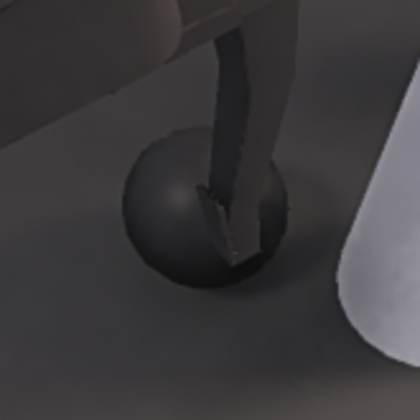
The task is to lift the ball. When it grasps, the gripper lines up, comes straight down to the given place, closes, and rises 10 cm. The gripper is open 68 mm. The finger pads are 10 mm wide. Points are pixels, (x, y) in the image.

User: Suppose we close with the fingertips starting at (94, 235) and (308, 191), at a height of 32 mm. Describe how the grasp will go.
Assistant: It's held firmly, and lifts cleanly.
